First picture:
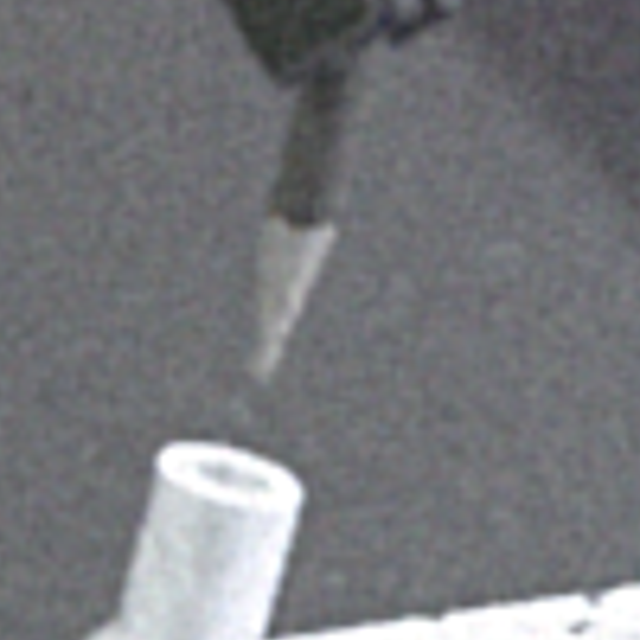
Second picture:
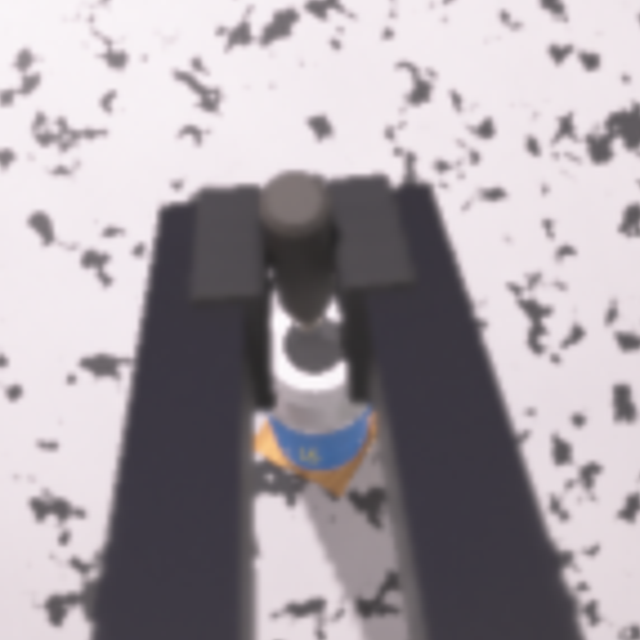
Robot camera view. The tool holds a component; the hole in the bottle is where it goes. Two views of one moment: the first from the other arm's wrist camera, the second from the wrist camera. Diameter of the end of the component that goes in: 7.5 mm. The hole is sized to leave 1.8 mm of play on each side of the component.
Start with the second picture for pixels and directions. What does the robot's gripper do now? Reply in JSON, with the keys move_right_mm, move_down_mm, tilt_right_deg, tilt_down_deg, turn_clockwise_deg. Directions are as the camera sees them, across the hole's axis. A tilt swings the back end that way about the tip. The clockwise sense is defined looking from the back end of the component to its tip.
{"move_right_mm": 0.7, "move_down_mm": 0.0, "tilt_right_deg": 0, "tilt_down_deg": 0, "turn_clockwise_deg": 0}
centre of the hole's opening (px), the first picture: (230, 475)
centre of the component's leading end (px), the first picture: (258, 378)
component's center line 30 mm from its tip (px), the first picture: (326, 128)
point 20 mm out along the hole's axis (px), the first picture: (273, 314)
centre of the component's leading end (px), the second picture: (309, 328)
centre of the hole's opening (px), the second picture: (314, 344)
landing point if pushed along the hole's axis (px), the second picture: (310, 344)
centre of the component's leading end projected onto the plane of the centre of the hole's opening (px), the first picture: (232, 474)
